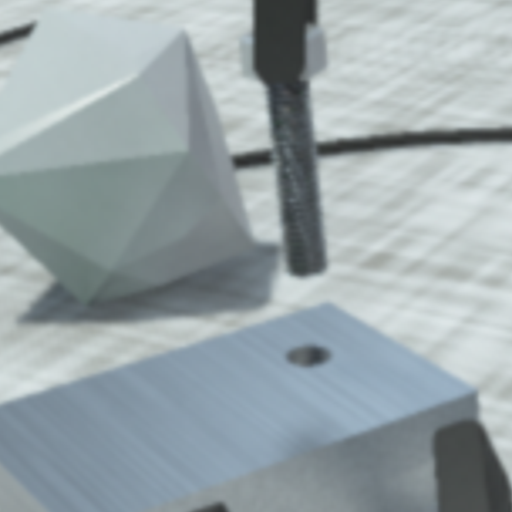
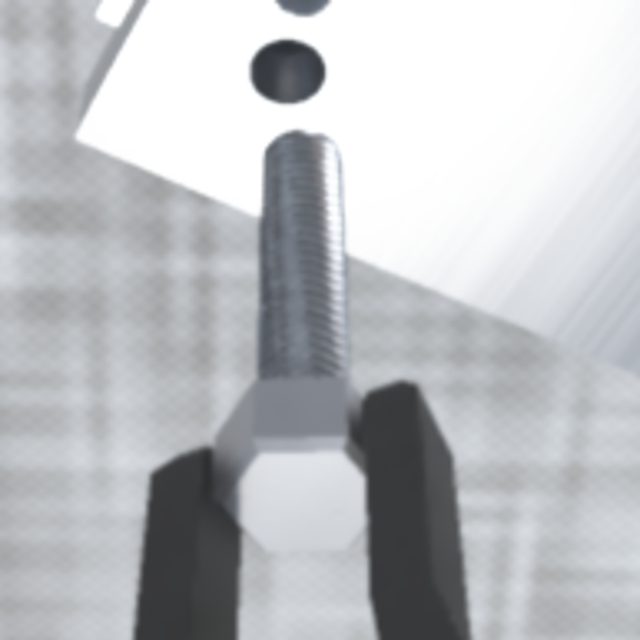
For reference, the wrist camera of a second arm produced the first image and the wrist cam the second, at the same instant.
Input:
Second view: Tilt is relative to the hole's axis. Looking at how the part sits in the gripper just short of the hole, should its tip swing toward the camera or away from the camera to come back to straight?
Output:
Its tip should swing 3.8° away from the camera.

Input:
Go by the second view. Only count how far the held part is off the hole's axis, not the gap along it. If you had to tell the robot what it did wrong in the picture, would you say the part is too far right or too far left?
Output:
I'd say it's too far right.

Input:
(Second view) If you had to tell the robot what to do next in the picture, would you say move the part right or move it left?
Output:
I'd say move it left.

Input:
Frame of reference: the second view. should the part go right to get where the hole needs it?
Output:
no

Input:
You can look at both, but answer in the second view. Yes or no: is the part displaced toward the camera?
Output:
Yes
